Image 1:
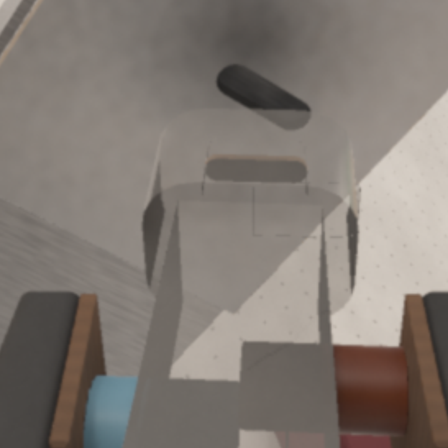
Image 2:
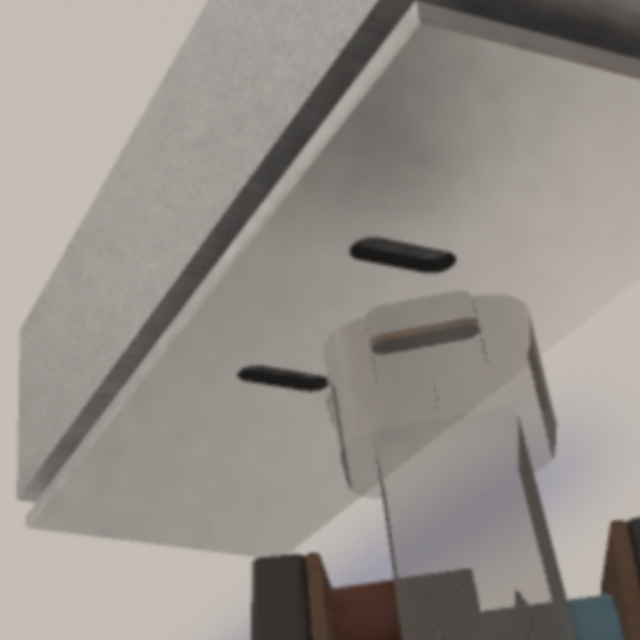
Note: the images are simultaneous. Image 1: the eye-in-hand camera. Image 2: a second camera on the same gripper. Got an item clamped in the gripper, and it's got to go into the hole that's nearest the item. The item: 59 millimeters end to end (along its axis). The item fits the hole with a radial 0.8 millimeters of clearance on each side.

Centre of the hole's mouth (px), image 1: (264, 98)
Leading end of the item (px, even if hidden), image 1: (257, 148)
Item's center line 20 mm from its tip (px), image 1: (249, 265)
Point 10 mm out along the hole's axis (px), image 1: (265, 145)
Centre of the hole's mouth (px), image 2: (403, 255)
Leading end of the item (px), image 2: (418, 305)
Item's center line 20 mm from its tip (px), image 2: (450, 468)
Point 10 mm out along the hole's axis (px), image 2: (413, 330)
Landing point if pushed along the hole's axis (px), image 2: (409, 245)
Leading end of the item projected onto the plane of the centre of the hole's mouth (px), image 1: (257, 110)
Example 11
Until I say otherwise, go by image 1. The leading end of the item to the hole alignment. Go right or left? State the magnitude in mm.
0.9 mm right
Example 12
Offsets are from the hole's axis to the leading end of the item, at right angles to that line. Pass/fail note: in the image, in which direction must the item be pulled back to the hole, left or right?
Right
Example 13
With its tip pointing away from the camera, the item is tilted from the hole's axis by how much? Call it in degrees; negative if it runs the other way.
0
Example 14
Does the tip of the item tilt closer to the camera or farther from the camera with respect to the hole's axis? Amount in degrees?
0°
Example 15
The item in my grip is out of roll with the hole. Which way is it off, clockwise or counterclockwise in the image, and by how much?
Counterclockwise, by 35°.
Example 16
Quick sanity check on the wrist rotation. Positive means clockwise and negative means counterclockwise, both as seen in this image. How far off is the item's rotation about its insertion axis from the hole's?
-35°
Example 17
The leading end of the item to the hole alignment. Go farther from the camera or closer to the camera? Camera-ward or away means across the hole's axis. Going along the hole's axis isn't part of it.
Closer
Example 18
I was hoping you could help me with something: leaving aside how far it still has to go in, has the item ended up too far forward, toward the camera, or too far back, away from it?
back
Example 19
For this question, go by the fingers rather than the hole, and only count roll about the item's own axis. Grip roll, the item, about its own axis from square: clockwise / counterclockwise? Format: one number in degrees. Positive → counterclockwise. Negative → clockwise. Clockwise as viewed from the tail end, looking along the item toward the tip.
0
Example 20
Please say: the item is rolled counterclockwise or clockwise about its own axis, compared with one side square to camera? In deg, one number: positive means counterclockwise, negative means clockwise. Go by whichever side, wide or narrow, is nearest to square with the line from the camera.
+3
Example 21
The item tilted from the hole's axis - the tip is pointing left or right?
Right
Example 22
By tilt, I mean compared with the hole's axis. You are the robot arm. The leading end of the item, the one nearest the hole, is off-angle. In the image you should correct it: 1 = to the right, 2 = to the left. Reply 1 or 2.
2
